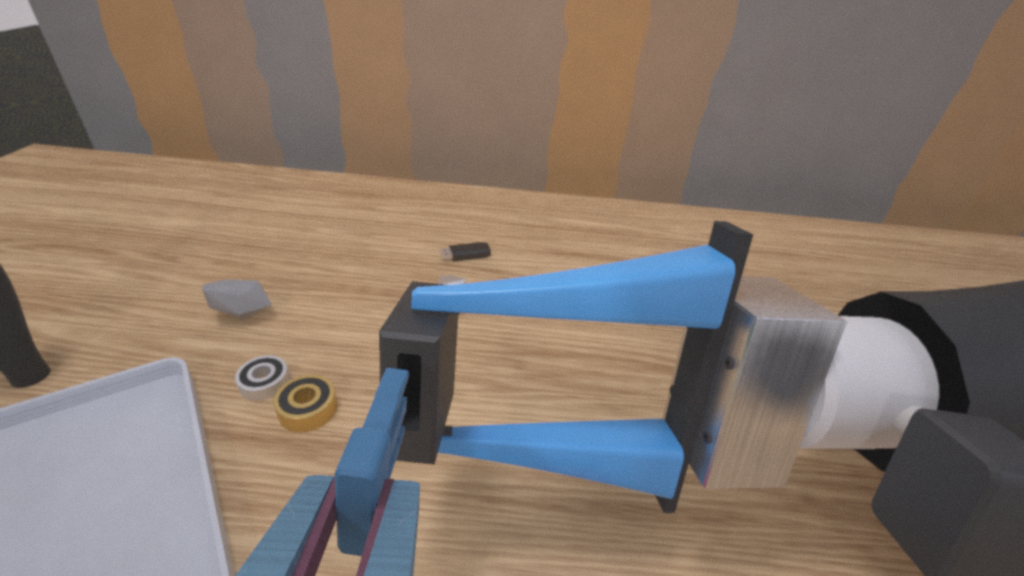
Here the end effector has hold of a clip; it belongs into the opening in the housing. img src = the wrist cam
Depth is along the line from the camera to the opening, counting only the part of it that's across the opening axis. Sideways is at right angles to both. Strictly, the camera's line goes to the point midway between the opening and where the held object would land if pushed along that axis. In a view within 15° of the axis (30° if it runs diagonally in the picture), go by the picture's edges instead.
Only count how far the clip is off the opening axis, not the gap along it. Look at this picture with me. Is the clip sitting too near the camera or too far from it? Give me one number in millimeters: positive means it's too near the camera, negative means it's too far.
+3.8 mm
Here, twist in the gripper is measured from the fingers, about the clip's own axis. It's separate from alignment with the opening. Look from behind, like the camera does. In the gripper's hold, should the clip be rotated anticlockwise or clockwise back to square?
It should be rotated anticlockwise by 4.0 degrees.
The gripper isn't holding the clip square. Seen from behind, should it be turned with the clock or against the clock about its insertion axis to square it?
It should be turned against the clock.
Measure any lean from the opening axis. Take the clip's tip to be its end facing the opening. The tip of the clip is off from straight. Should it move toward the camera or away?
away
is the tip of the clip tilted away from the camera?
no
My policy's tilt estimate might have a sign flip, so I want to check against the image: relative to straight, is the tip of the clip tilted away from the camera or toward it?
The tip is tilted toward the camera.
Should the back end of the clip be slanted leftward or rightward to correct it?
It should be slanted leftward.
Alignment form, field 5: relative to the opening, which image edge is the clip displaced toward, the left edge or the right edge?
Left edge
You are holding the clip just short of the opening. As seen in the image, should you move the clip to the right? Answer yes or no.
Yes
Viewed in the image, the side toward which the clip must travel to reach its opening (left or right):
Right
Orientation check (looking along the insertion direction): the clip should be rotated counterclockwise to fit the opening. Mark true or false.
True
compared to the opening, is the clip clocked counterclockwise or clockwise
clockwise
